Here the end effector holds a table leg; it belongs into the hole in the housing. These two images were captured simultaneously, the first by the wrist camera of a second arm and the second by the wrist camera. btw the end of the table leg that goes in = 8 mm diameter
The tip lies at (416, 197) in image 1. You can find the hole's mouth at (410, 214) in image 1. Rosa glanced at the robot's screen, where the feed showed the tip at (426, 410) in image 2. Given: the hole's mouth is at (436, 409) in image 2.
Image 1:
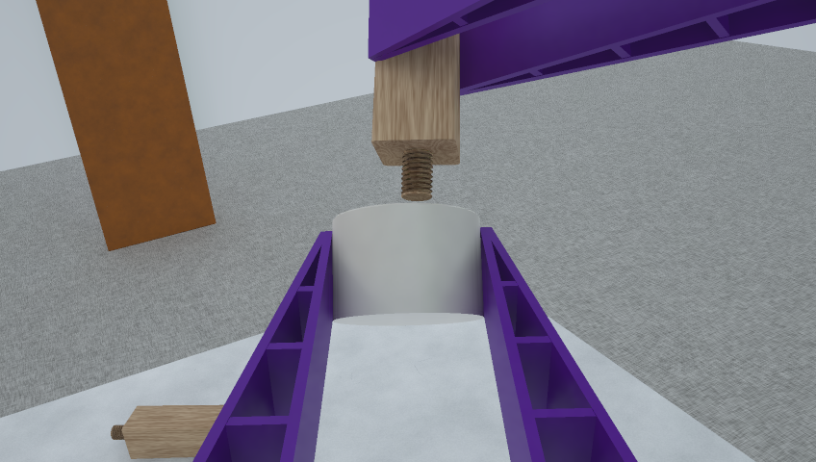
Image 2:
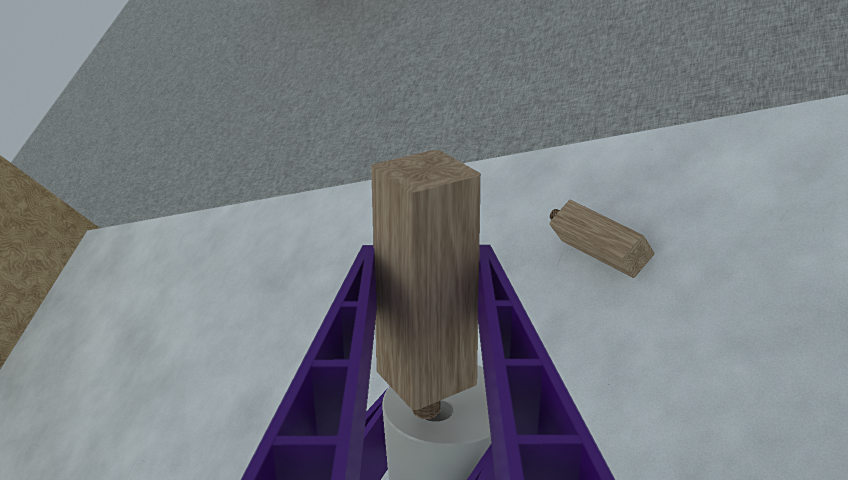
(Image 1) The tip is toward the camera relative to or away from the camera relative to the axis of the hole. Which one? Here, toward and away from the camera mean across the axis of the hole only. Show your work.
Image 1: tip at (416, 197), hole at (410, 214)
Image 2: tip at (426, 410), hole at (436, 409)
Let g be the gap along the axis, d the offset away from image 1's camera, and s the offset to the right in image 1
s ≈ 1.7 mm
In image 1 it looks 4.3 mm out along the axis: 0.98 g - 0.22 d = 4.3
In image 2 it looks -2.7 mm across the axis (right is positive): 0.79 d + 0.61 s = -2.7
Solving: g = 3.3 mm, d = -4.7 mm
=> toward
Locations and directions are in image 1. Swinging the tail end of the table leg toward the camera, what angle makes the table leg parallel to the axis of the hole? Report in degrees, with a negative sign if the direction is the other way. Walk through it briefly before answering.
Tip at (416, 197)
30 mm back along its center line: (418, 84)
If it were straight, that would be at (413, 83)
The difference has a component of 0.7 px away from the camera
At about 1.53 px/mm, that's 0.7 / 1.53 = 0.5 mm
Its tail end leans asin(0.5 / 30) = 1° that way, so its tip points toward the camera
=> 1
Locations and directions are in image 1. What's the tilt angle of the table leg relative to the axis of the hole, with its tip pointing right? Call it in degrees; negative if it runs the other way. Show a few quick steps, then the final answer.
Tip at (416, 197)
30 mm back along its center line: (418, 84)
If it were straight, that would be at (413, 83)
The difference has a component of 5.4 px right
At about 3.9 px/mm, that's 5.4 / 3.9 = 1.4 mm
Its tail end leans asin(1.4 / 30) = 3° that way, so its tip points left
=> -3
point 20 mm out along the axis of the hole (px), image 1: (408, 139)
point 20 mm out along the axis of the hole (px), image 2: (433, 350)
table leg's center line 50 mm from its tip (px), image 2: (425, 250)
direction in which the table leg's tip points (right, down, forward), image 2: [0.01, 0.88, 0.47]
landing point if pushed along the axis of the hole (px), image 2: (426, 419)
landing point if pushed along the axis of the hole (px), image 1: (417, 210)
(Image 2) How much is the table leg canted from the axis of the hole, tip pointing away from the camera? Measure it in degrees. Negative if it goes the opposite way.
2
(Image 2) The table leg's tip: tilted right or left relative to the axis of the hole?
left
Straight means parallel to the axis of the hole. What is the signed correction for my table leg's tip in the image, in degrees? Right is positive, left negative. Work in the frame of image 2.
2°
